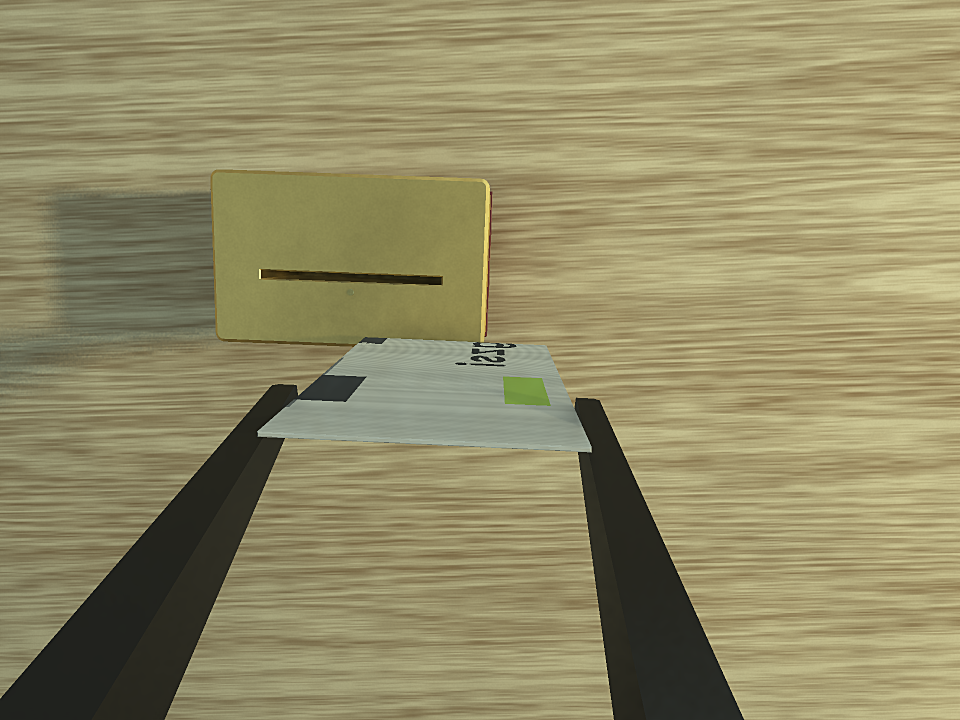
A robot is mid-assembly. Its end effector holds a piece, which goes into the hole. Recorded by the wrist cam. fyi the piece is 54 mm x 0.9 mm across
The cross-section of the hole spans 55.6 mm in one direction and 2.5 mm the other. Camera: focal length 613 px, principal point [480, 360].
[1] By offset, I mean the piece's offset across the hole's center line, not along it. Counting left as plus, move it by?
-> 32.3 mm
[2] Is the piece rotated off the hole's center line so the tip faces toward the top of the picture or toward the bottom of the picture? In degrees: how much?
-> Up, 3 degrees
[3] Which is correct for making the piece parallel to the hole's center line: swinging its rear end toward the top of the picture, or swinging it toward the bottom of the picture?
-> Up
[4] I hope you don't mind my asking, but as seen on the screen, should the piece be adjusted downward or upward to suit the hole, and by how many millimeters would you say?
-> Upward, 18.9 mm
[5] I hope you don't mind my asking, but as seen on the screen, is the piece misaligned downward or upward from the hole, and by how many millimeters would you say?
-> Downward, 18.9 mm
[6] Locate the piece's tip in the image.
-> [455, 342]
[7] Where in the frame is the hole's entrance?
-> [350, 277]
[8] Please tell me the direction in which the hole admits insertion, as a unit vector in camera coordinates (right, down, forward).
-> [0.02, -0.17, 0.99]
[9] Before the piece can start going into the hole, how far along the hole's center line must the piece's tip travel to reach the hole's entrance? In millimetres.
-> Unclear from nearly end-on: about 0 to 19 mm. A look from the side would help.
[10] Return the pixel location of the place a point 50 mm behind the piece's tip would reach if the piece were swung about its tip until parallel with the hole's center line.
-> [441, 374]
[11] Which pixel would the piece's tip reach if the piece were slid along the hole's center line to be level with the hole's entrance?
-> [456, 339]
